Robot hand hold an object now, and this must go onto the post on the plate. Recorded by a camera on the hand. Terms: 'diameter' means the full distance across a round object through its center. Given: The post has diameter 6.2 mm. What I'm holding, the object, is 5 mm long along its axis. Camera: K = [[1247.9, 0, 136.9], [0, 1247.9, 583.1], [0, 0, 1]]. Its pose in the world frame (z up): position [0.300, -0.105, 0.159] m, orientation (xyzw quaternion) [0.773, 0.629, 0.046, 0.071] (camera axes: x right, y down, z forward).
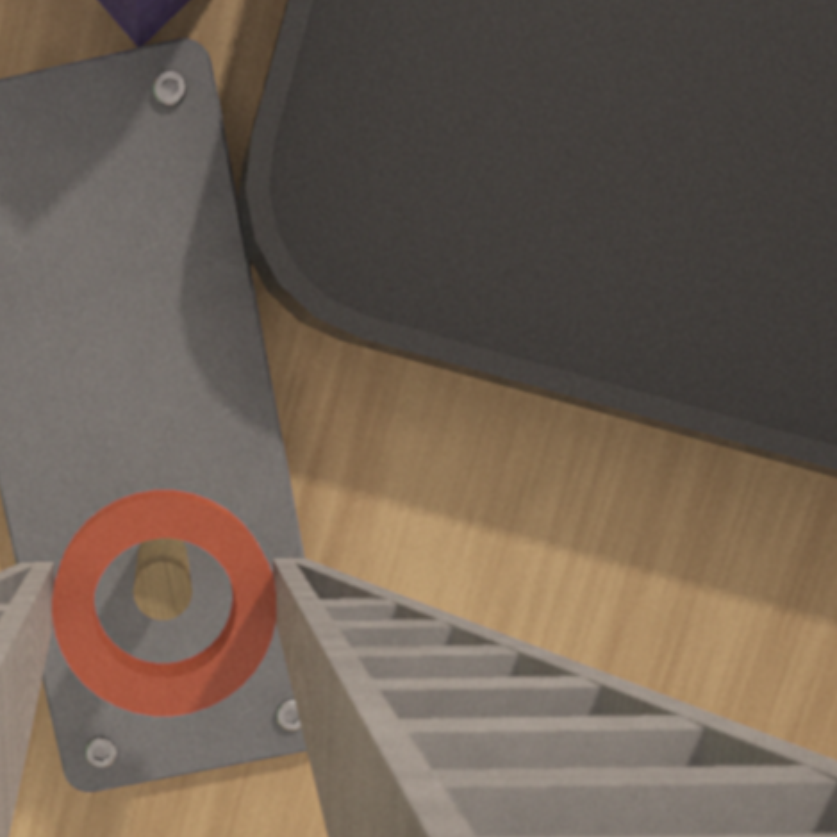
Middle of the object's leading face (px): [163, 596]
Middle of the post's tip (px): [162, 591]
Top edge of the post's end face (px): [162, 562]
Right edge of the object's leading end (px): [271, 596]
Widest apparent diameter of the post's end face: 59 px
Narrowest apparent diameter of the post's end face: 58 px
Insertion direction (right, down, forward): [0.02, -0.17, 0.99]
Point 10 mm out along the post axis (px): [163, 609]
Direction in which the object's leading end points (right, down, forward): [-0.01, -0.21, 0.98]
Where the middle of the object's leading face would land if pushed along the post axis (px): [163, 595]
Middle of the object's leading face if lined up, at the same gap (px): [162, 592]
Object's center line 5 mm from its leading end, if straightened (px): [163, 605]

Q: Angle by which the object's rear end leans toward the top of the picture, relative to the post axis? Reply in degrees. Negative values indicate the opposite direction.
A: -2.7

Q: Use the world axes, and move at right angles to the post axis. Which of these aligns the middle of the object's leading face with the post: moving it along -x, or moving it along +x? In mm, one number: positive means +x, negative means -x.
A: -0.4

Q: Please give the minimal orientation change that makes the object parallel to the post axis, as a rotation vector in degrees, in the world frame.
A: [1, -3, 0]

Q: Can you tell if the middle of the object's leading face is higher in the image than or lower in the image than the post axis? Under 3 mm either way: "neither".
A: neither

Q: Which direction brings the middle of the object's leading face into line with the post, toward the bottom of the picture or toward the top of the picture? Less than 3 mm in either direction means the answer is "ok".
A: ok

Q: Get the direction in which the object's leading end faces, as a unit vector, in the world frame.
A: [-0.05, -0.02, -1.00]
